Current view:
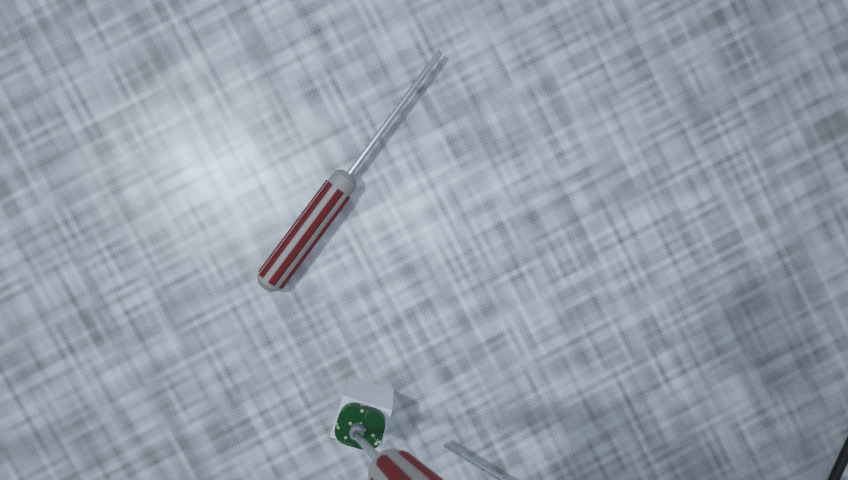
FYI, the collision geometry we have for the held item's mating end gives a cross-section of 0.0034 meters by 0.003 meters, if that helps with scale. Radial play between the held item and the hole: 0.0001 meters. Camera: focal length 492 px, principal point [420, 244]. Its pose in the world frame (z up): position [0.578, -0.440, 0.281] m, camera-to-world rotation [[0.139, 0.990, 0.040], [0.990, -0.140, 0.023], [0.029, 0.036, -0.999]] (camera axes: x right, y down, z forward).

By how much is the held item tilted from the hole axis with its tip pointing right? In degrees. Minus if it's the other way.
-9
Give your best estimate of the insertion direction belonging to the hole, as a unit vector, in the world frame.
[0.00, 0.00, -1.00]
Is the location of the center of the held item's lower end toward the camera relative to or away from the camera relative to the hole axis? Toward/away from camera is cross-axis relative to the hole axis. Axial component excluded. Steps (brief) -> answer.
Tip at [355, 434], hole at [356, 434]
Gap along the axis ≈ 2.5 mm
Pushed straight in, it lands at [355, 432]
Its miss has a component of 1.8 px toward the camera
Scale that way ≈ 2.02 px/mm
Offset = 1.8 / 2.02 = 0.9 mm
Answer: toward
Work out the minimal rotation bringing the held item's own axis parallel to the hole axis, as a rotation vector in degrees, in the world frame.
[15, 13, 0]
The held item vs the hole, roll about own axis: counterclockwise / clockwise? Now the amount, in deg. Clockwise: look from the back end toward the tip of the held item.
Can't tell exactly from this view: probably between 1° clockwise and 33° counterclockwise. A closer look or another angle would help.
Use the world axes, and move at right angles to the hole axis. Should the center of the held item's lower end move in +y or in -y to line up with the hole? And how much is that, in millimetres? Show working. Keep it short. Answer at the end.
Move right ≈ 0.5 mm, along [0.37, 0.93, 0.00]
Move away from the camera ≈ 0.9 mm, along [0.93, -0.37, 0.00]
y: 0.5 × 0.93 + 0.9 × -0.37 = 0.1 mm
Answer: +y, 0.1 mm
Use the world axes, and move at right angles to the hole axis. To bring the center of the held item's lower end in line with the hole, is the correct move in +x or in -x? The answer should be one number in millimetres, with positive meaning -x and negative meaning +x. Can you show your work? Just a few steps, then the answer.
Move right ≈ 0.5 mm, along [0.37, 0.93, 0.00]
Move away from the camera ≈ 0.9 mm, along [0.93, -0.37, 0.00]
x: 0.5 × 0.37 + 0.9 × 0.93 = 1.0 mm
Answer: -1.0
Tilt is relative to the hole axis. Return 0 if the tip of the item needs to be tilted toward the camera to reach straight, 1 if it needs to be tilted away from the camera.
0
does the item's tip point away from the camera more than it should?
yes
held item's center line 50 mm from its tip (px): [372, 452]
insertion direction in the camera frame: [-0.03, -0.04, 1.00]
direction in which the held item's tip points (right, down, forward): [-0.26, 0.22, 0.94]
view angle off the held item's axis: 11°
